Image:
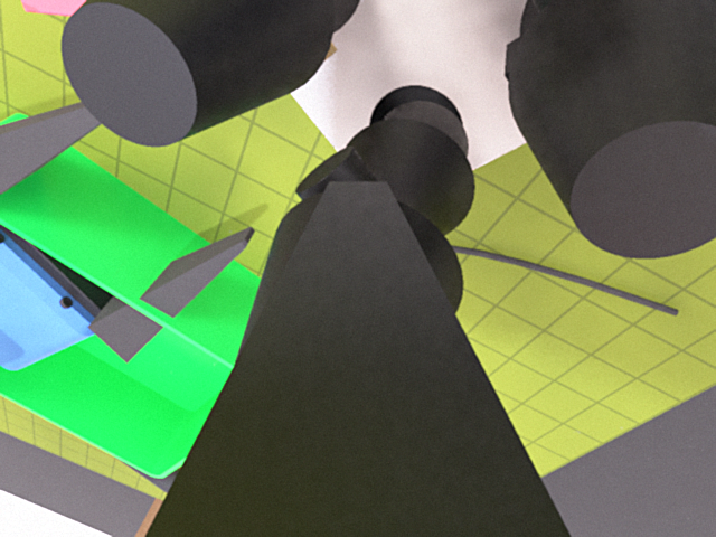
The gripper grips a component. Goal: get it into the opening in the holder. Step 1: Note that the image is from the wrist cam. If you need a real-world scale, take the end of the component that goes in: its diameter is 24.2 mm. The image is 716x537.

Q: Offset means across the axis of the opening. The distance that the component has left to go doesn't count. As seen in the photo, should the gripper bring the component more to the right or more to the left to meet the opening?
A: It should bring it more to the left.

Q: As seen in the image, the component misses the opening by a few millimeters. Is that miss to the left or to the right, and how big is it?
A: To the right, 3 mm

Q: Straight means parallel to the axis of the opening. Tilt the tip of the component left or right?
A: Left

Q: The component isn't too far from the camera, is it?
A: No, it isn't.

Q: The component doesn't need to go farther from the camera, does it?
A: Yes, it does.
